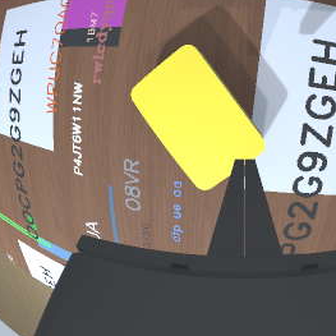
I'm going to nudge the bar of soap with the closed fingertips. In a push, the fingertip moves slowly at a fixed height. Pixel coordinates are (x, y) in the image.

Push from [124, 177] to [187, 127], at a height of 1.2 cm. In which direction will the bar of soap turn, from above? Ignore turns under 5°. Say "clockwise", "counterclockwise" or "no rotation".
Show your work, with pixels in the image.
In the image, it goes mostly right.
The center of mass is at [198, 117].
The push's line passes through the center of mass.
Pushing right, through the center of mass, slides it with almost no turn.
Answer: no rotation
